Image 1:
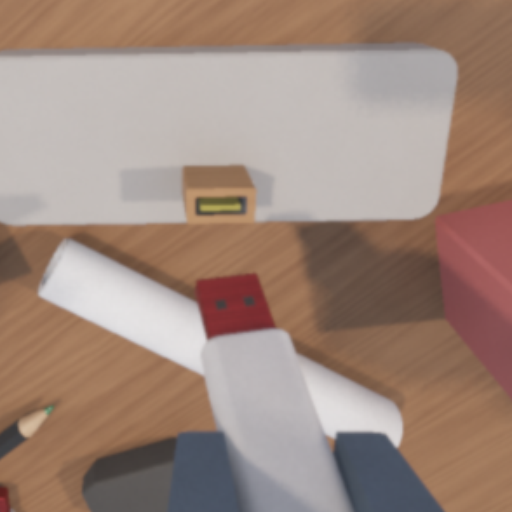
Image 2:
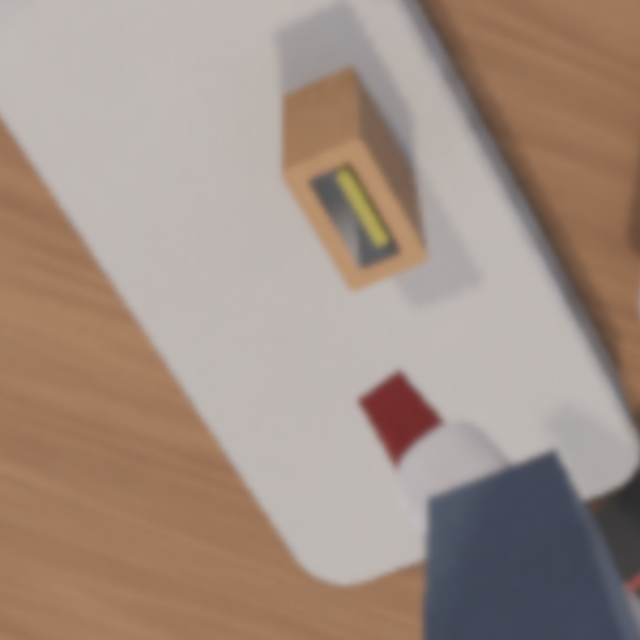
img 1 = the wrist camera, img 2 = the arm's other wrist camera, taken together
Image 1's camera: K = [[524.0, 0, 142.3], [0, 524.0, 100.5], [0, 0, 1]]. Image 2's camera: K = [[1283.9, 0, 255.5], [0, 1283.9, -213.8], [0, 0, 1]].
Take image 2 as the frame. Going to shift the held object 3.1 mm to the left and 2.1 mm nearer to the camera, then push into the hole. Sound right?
Not yet. Tilt the held object's back end 19° to the left and 17° further from the camera, pivoting on its tip. Then make that move, and push it straight in.
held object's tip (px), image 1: (225, 281)
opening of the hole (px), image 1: (221, 205)
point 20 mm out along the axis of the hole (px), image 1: (235, 251)
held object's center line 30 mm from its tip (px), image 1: (278, 461)
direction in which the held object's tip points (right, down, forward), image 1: [-0.15, -0.63, 0.76]
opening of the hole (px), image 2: (355, 217)
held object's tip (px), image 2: (409, 441)
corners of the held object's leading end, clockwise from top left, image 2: (354, 398), (398, 366), (463, 482), (420, 515)
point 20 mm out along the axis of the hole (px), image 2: (365, 359)
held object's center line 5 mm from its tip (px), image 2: (433, 471)
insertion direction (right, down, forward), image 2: [0.03, -0.31, 0.95]
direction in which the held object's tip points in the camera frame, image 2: [-0.27, 0.01, 0.96]
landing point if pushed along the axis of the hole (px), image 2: (386, 231)
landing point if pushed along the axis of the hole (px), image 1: (208, 214)
